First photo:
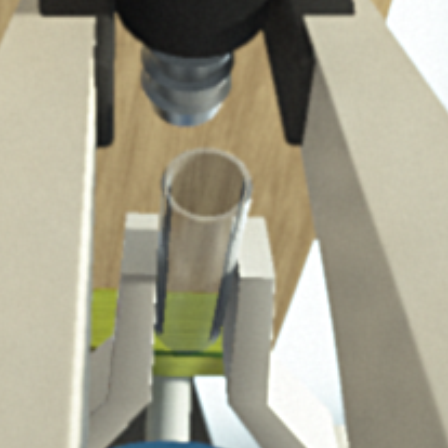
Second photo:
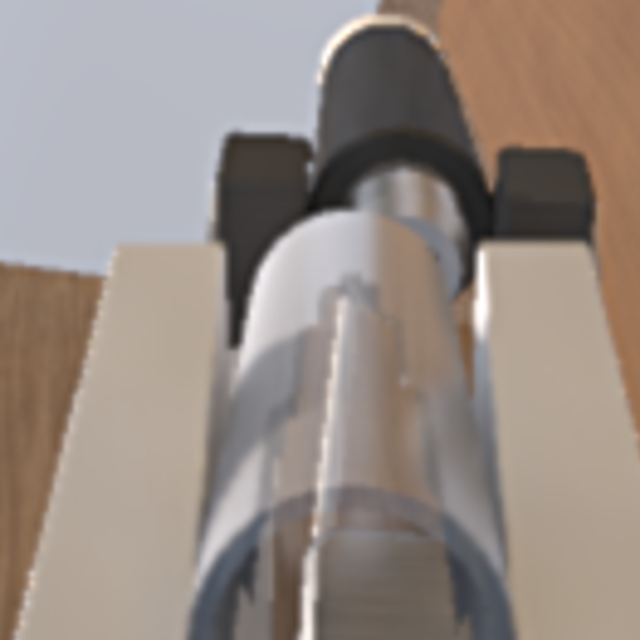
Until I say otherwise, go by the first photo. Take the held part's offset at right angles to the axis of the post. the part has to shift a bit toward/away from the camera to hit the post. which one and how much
toward, 4.3 mm

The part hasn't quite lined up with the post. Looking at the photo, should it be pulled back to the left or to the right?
It should be pulled back to the left.

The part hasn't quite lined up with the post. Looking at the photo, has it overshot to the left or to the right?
It has overshot to the right.
